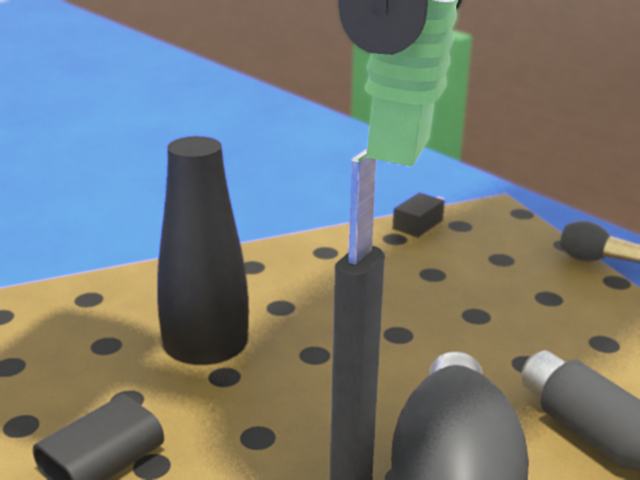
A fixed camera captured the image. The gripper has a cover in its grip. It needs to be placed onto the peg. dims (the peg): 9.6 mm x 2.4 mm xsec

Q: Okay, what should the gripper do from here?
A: Tilt the cover's top 3° left, pivoting on its leading end. Turn it 13° clockwise, as seen from its top. Shift the cover 8.0 mm left and 4.5 mm away from the camera. Then push it straight on.

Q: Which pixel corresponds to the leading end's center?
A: (398, 147)

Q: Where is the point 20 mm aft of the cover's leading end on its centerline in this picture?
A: (408, 65)

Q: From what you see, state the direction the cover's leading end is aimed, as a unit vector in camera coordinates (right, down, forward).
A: [-0.07, 0.86, 0.50]

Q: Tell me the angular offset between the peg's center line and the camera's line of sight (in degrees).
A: 67°

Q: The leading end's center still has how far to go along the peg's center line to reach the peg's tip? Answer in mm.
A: 3.5 mm

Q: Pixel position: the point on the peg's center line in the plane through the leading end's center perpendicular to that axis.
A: (365, 139)

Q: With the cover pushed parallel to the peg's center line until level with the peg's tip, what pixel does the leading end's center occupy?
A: (397, 161)
